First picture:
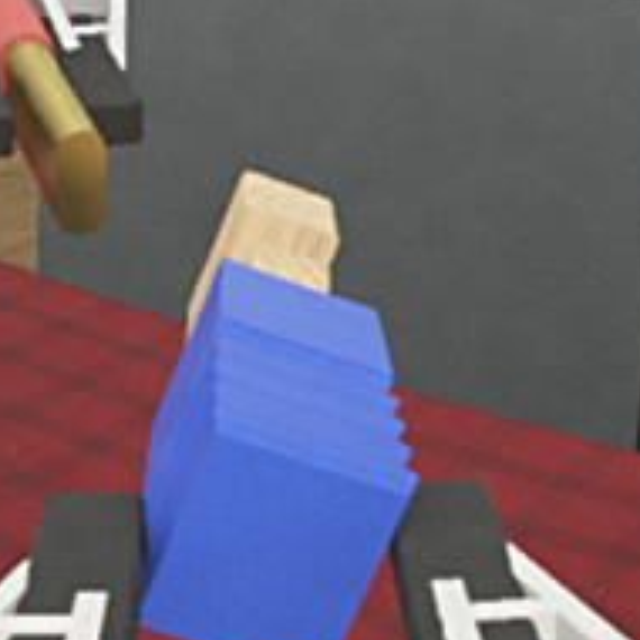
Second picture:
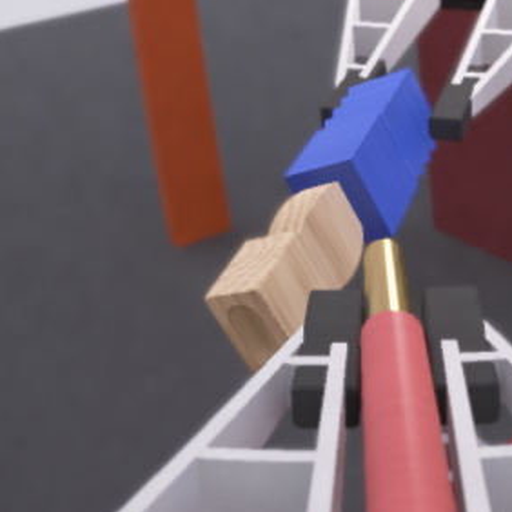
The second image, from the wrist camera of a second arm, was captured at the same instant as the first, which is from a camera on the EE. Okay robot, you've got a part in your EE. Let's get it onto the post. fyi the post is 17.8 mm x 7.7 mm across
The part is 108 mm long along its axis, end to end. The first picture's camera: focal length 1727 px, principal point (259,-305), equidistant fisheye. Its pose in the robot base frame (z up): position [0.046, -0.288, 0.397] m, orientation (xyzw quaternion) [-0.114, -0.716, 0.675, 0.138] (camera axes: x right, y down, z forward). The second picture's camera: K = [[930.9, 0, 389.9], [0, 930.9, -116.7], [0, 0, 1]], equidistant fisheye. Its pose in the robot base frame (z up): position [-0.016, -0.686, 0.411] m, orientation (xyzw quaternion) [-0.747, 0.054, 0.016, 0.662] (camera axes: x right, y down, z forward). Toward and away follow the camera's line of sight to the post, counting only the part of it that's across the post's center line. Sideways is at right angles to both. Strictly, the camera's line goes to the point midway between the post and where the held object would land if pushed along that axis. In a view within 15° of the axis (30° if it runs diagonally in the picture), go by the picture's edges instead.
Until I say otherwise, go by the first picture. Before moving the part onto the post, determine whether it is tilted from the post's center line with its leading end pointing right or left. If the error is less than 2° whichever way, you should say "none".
right
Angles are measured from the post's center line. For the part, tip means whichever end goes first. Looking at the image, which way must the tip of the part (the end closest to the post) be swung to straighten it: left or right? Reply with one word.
left
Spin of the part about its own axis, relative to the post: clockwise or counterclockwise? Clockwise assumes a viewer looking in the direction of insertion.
clockwise
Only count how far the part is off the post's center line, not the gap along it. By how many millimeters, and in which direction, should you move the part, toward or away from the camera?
25.5 mm toward the camera
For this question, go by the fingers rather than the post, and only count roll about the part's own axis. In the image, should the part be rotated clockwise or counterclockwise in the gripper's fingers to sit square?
counterclockwise
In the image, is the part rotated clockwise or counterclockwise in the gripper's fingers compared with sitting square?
clockwise
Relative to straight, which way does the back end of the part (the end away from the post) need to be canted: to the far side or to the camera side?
Far side
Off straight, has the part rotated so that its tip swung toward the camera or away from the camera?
Away from the camera
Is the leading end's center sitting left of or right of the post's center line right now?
right
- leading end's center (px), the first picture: (259,256)
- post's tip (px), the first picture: (81,184)
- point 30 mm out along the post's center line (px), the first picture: (138,285)
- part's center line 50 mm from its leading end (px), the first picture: (263,362)
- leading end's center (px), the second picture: (257,338)
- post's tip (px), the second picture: (384,280)
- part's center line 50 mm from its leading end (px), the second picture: (335,212)
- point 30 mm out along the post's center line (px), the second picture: (379,230)
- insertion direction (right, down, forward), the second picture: [0.04, -0.02, -1.00]
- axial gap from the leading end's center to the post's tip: 4.2 mm
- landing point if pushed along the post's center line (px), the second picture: (255,346)
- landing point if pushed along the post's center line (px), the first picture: (250,243)
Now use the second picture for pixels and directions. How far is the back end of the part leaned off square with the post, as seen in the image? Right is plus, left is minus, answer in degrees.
17°
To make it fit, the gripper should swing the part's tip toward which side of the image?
Right
